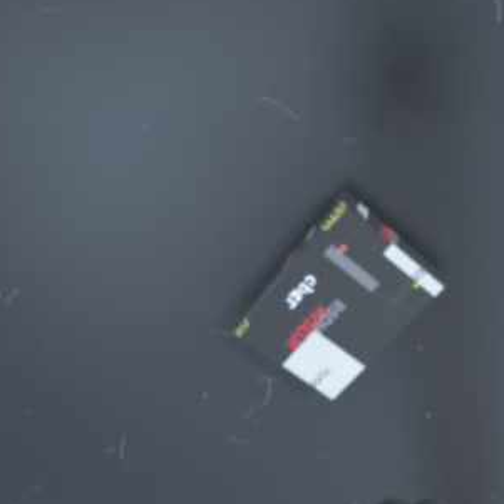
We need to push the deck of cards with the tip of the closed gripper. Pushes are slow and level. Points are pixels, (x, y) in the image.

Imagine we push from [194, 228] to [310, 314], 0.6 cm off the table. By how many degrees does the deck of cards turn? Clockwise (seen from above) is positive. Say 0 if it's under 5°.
-24
